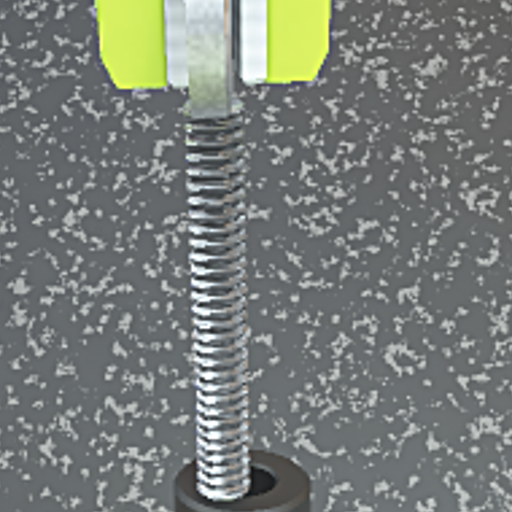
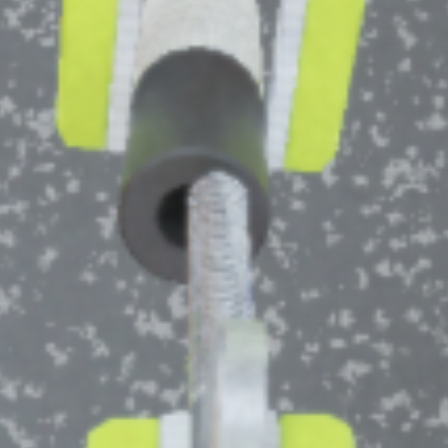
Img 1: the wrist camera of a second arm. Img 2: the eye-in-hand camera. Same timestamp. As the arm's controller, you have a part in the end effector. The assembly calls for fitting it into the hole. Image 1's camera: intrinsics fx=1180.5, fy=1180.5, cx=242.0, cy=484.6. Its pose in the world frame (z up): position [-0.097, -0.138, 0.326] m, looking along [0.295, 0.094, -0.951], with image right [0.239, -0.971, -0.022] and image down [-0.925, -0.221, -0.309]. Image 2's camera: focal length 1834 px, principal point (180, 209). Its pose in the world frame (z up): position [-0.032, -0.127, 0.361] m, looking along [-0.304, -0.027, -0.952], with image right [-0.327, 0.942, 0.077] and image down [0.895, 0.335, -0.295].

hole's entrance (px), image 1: (242, 478)
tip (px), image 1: (223, 489)
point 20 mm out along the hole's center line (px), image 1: (242, 223)
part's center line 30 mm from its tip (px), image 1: (212, 72)
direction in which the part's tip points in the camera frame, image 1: [0.02, 0.87, 0.49]
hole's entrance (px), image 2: (193, 219)
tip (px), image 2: (216, 197)
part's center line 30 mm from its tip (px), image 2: (223, 430)
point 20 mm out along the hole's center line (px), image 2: (188, 361)
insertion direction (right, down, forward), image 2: [0.02, -0.42, 0.91]
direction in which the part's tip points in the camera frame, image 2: [0.01, -0.42, 0.91]
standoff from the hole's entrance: 0.0 cm
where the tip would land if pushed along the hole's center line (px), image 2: (216, 196)
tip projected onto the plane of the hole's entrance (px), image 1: (223, 491)
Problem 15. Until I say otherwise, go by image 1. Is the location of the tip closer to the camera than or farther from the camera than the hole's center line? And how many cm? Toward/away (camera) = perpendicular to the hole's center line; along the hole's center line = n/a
closer, 0.2 cm
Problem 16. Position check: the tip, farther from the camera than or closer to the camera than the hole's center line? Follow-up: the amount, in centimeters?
closer, 0.2 cm
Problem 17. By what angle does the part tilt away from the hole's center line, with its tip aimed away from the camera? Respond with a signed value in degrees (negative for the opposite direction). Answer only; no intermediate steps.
0
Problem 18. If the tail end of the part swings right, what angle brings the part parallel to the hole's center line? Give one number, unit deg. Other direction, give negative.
1
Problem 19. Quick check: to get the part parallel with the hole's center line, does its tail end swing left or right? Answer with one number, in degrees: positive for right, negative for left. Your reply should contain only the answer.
1
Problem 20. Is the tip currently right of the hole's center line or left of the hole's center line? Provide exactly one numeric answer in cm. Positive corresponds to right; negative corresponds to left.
-0.1
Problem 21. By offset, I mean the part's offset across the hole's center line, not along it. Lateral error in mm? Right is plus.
-1 mm
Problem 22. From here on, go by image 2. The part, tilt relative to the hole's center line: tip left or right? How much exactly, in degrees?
left, 1°
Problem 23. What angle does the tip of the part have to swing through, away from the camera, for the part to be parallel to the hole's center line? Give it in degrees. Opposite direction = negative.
0
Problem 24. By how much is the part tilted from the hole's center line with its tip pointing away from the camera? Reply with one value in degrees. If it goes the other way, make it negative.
0
